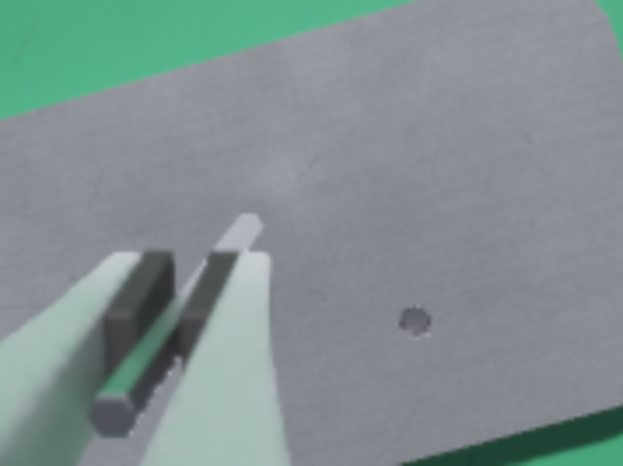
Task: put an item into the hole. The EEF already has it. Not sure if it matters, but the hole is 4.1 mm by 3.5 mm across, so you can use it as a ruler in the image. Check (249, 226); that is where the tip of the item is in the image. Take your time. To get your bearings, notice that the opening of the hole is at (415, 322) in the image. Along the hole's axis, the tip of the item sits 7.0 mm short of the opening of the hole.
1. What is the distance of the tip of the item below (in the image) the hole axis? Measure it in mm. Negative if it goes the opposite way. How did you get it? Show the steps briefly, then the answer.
Tip at (249, 226), hole at (415, 322)
Gap along the axis ≈ 7.0 mm
Pushed straight in, it lands at (257, 217)
Its miss has a component of 104.9 px up in the image
Scale that way ≈ 8.29 px/mm
Offset = 104.9 / 8.29 = 12.7 mm
=> -12.7
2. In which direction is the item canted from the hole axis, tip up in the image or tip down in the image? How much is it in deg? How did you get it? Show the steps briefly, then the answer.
Tip at (249, 226)
50 mm back along its center line: (170, 336)
If it were straight, that would be at (162, 325)
The difference has a component of 10.5 px down in the image
At about 12.64 px/mm, that's 10.5 / 12.64 = 0.8 mm
Its rear end leans asin(0.8 / 50) = 1° that way, so its tip points up in the image
=> 1° up
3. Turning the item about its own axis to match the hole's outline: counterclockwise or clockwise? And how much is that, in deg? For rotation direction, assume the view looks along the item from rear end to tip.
Can't tell exactly from this view: somewhere between 5° counterclockwise and 36° counterclockwise. I'd look again from closer, or from another side.
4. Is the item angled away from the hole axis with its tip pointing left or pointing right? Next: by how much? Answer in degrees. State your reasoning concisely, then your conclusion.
Tip at (249, 226)
50 mm back along its center line: (170, 336)
If it were straight, that would be at (162, 325)
The difference has a component of 7.0 px right
At about 12.92 px/mm, that's 7.0 / 12.92 = 0.5 mm
Its rear end leans asin(0.5 / 50) = 1° that way, so its tip points left
=> 1° left
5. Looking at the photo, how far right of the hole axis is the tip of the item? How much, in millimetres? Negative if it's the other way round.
-18.7
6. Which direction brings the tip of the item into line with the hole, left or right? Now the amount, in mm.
18.7 mm right
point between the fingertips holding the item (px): (195, 291)
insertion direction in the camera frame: [0.01, -0.18, 0.98]
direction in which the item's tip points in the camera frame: [0.00, -0.20, 0.98]
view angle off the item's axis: 12°
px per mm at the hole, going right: 8.4
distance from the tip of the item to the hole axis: 22.6 mm
